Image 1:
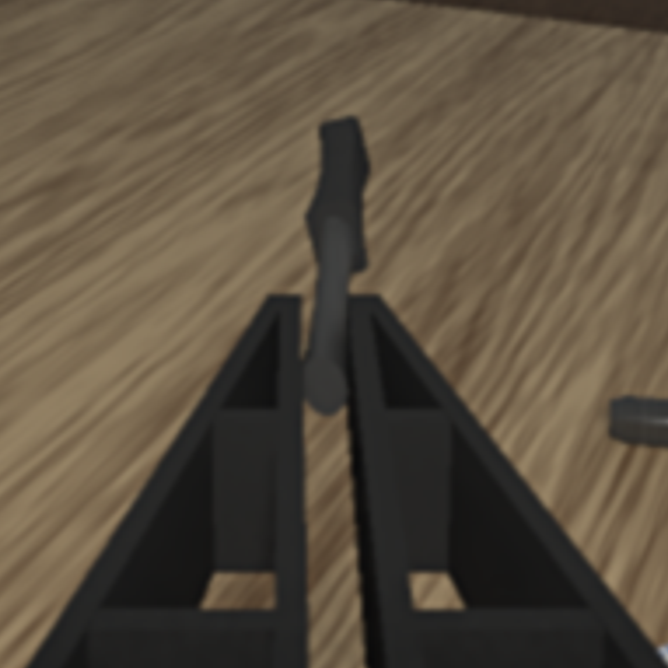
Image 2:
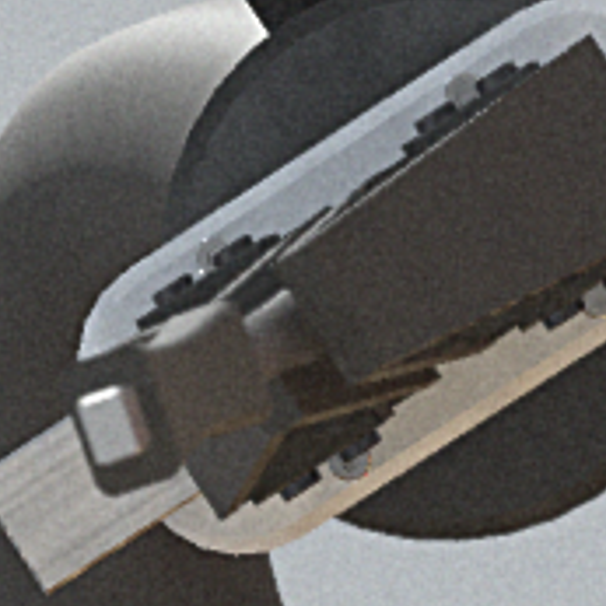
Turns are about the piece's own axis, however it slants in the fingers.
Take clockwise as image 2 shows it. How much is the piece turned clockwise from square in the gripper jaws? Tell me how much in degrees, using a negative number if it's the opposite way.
14
